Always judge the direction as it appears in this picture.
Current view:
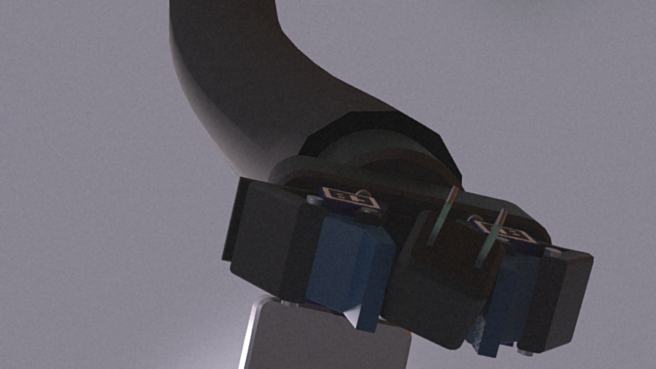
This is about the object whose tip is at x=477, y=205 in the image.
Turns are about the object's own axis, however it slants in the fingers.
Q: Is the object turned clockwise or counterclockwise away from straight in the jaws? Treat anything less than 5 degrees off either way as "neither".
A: Clockwise
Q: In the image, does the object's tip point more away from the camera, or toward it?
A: Toward
